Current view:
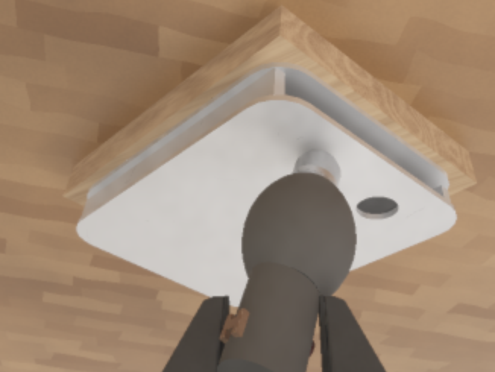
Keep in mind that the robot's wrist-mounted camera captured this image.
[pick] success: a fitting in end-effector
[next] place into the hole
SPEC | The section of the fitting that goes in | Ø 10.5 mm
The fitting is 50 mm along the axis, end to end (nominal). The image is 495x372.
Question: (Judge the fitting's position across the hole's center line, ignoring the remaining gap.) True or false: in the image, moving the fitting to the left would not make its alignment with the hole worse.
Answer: False
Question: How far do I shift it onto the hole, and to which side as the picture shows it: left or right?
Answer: 13 mm to the right
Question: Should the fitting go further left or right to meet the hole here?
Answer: right
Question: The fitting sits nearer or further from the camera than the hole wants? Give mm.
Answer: Nearer, 22 mm.
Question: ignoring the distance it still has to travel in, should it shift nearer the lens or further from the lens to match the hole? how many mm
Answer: further from the lens, 22 mm
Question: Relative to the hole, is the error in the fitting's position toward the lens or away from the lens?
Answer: Toward the lens
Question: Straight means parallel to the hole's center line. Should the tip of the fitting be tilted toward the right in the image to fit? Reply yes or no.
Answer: no
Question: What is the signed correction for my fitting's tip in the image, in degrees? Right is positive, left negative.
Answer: -11°
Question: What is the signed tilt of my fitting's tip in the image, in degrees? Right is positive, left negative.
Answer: 11°
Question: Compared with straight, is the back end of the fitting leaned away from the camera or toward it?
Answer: Toward the camera
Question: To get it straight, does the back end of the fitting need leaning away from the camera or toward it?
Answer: Away from the camera
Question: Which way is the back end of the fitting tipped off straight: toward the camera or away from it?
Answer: The back end is tipped toward the camera.
